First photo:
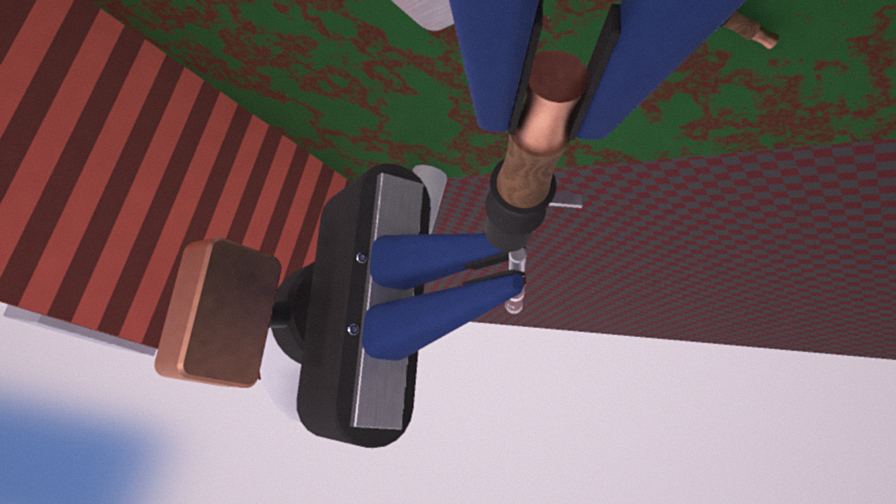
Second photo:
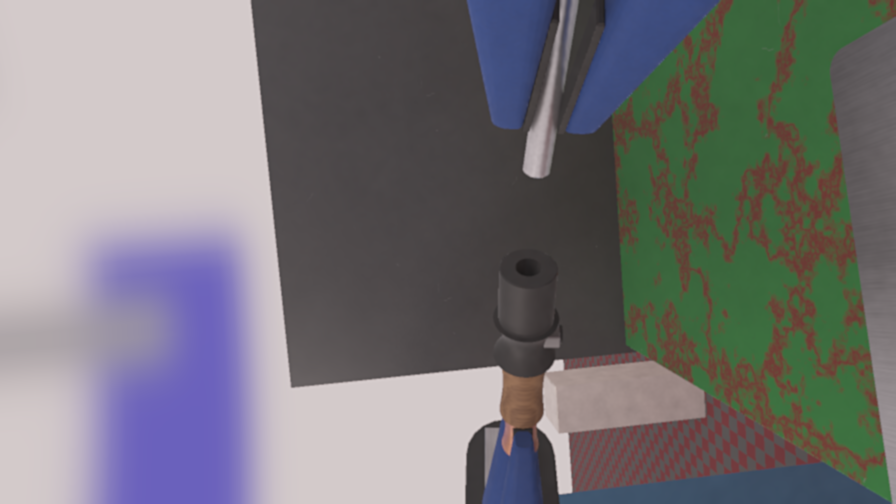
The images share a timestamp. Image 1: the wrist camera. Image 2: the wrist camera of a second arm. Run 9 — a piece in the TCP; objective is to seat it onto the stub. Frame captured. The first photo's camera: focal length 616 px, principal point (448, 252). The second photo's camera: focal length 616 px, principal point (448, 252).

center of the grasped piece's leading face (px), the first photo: (508, 230)
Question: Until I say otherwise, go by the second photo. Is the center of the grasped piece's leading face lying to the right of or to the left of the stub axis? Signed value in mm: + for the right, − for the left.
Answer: +1.6
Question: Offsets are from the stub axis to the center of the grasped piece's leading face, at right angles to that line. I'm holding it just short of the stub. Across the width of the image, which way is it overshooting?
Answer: To the right.
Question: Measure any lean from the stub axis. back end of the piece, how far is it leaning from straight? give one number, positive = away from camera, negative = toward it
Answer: +7°
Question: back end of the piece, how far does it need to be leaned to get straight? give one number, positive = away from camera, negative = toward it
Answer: -7°
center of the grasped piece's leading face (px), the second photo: (528, 267)
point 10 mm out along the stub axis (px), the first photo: (518, 245)
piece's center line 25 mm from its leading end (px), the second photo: (524, 340)
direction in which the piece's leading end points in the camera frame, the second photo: [-0.05, -0.75, -0.66]
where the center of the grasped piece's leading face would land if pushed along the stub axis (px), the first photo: (508, 250)
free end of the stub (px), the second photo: (536, 172)
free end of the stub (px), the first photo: (517, 254)
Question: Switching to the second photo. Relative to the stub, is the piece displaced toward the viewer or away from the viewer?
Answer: Toward the viewer
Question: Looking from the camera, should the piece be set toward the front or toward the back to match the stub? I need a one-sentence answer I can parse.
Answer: It should be set toward the back.
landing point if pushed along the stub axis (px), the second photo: (542, 180)
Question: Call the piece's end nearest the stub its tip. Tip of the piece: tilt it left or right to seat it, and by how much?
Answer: Right by 5°
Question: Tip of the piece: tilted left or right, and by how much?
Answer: Left by 5°
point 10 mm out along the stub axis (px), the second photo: (529, 213)
